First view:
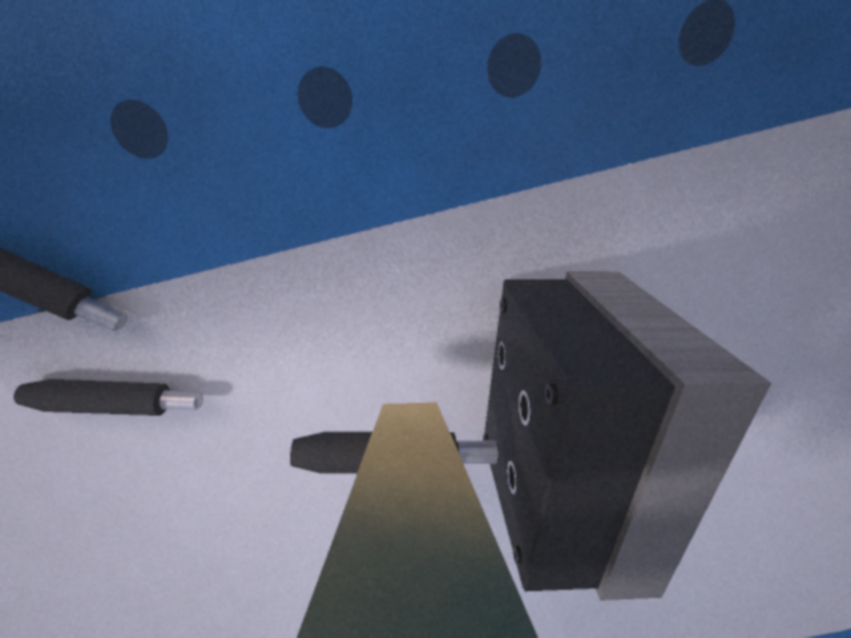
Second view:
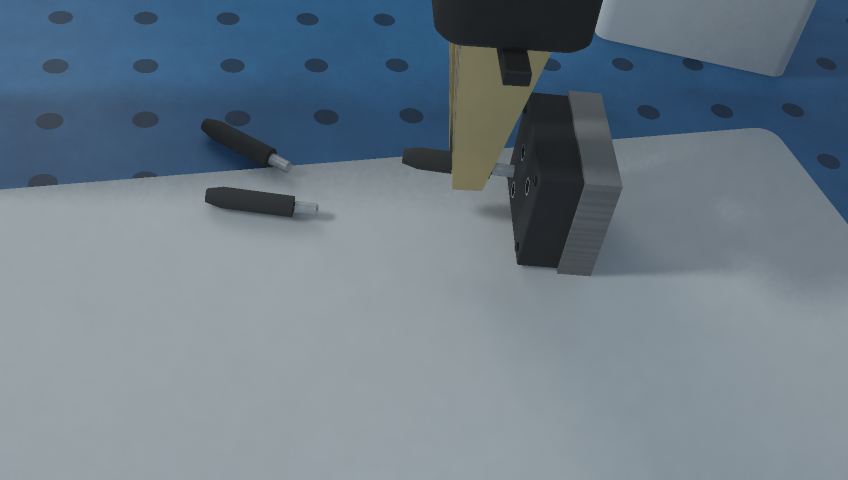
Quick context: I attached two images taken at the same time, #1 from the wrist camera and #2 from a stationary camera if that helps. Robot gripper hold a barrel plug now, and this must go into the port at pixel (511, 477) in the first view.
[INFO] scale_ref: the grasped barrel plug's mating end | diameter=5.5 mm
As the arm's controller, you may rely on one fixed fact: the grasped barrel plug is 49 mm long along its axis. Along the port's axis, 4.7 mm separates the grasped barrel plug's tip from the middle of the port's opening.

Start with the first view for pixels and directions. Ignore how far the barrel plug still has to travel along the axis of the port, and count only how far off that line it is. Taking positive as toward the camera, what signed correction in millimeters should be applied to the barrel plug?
-6.4 mm
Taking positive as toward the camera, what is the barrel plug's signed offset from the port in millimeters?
+6.4 mm
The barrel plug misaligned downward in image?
No
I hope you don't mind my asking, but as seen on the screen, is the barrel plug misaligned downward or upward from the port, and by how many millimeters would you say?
Upward, 6.0 mm
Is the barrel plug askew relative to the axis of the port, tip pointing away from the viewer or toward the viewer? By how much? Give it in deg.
Away, 3°
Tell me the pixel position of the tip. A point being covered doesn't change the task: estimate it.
(497, 452)
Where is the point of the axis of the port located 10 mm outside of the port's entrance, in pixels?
(473, 478)
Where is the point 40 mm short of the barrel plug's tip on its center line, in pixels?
(332, 452)
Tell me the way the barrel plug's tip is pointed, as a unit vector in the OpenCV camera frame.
[0.99, 0.03, 0.10]
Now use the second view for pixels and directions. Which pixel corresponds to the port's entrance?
(527, 186)
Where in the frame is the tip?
(515, 171)
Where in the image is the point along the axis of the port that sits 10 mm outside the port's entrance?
(504, 184)
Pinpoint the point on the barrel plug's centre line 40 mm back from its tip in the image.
(424, 158)
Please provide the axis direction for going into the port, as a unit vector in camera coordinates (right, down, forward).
[0.99, 0.08, 0.10]
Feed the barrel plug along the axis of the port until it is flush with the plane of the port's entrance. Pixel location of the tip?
(525, 172)
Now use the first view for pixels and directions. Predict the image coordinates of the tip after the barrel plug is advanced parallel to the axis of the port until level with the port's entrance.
(516, 451)
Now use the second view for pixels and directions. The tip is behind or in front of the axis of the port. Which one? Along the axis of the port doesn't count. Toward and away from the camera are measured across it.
Behind
